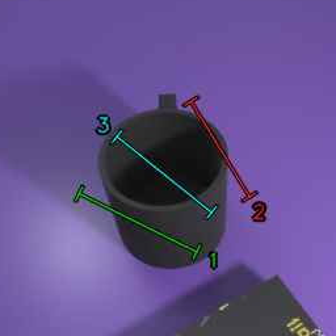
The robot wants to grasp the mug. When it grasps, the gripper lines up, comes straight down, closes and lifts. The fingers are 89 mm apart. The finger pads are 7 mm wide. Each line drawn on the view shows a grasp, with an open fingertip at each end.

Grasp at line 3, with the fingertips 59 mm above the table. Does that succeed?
Yes
